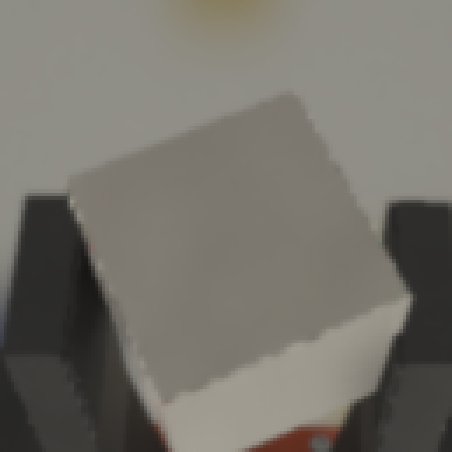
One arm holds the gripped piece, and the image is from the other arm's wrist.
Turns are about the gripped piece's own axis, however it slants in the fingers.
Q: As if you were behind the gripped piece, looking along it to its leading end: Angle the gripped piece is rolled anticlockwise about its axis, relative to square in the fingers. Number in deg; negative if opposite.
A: -26
